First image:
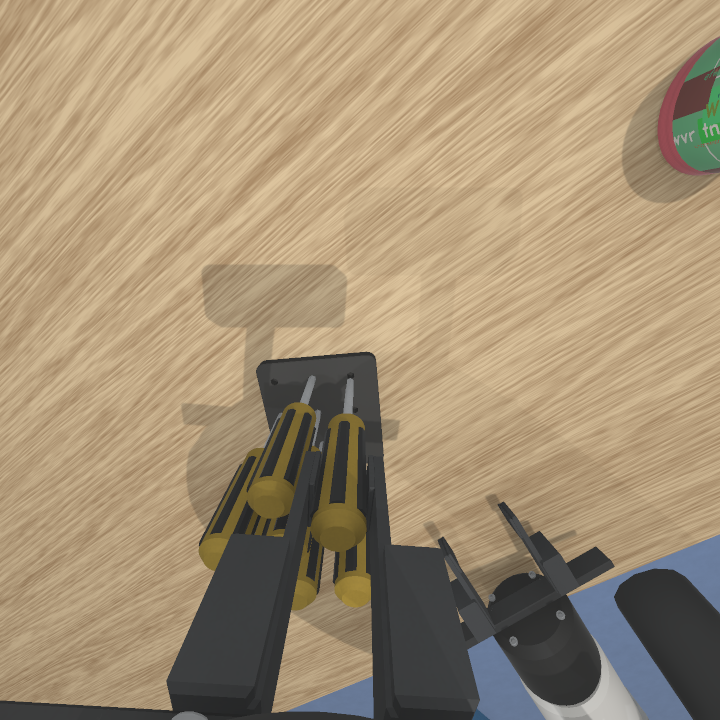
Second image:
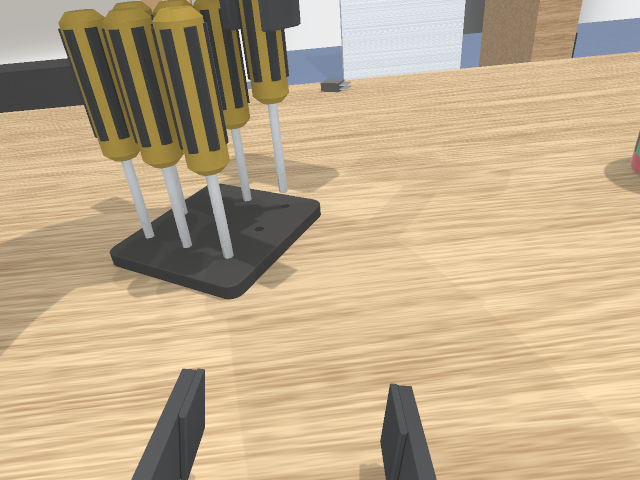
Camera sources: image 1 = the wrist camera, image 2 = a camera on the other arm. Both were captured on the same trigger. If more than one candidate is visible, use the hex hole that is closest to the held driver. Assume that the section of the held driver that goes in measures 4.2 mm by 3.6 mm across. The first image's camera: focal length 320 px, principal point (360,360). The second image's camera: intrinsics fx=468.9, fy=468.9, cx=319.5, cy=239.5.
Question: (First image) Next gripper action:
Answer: Twist the held driver 10 deg anticlockwise, as seen from its back end. Then slide it straight in.
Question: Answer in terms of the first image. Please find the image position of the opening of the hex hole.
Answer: (350,375)
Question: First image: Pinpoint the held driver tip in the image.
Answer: (350,381)
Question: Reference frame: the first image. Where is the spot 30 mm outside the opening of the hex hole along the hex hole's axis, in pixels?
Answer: (348,401)
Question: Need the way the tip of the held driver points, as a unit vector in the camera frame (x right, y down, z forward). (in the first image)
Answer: [0.01, -0.37, 0.93]
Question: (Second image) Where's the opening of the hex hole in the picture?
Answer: (285,206)
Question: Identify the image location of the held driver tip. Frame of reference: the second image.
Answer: (283,191)
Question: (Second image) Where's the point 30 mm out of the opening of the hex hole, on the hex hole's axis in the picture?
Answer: (277,148)
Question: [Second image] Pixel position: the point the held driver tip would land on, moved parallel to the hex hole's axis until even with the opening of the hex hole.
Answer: (285,206)
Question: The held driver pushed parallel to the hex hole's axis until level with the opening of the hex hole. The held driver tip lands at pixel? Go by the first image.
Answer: (350,375)
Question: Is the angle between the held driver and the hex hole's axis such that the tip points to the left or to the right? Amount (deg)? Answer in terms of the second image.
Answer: 0 deg
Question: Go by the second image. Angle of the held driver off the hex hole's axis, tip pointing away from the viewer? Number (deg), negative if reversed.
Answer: 0
